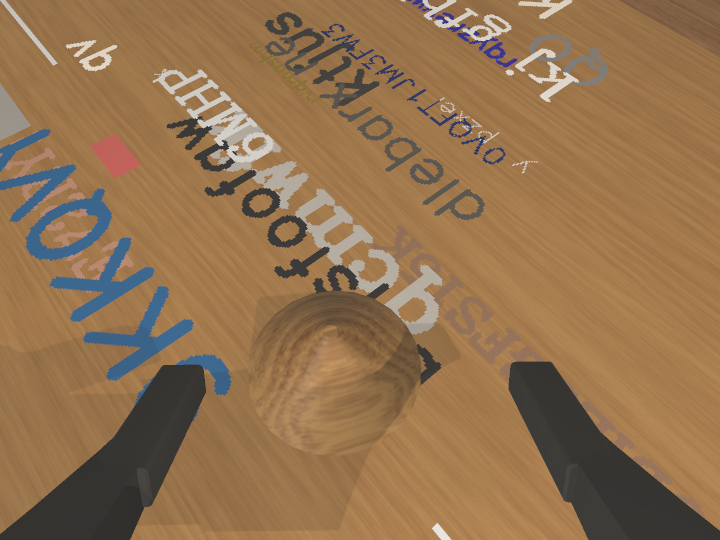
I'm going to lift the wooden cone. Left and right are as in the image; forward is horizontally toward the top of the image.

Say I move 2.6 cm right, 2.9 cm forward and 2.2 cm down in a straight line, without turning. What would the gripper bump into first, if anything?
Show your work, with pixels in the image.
Path of the gripper's tip: (357, 377) to (438, 312)
Height above the table: 2.5 cm to 0.3 cm
After 2.5 cm, a finger hits the wooden cone at (274, 351).
Answer: The wooden cone
